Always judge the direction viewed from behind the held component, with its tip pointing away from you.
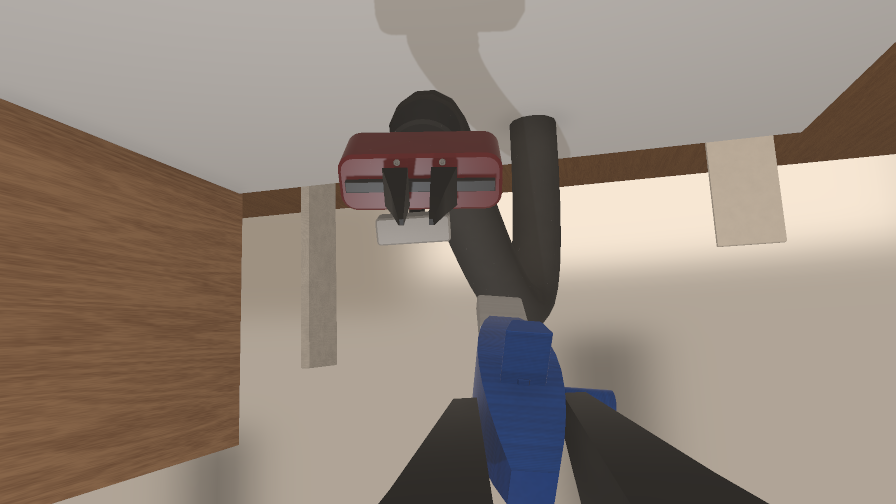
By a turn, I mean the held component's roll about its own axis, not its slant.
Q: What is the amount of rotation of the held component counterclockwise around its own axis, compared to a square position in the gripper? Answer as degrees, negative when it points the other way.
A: -7
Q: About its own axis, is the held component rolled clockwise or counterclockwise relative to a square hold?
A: Clockwise
